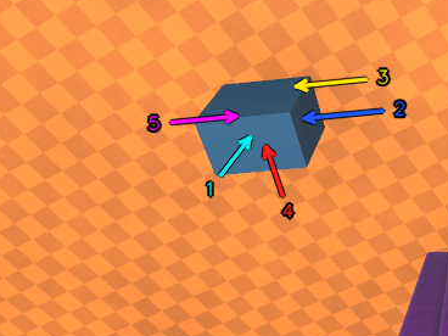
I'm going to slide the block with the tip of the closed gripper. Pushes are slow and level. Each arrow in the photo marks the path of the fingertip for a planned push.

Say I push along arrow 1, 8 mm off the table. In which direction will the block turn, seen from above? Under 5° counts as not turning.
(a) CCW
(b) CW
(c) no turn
b
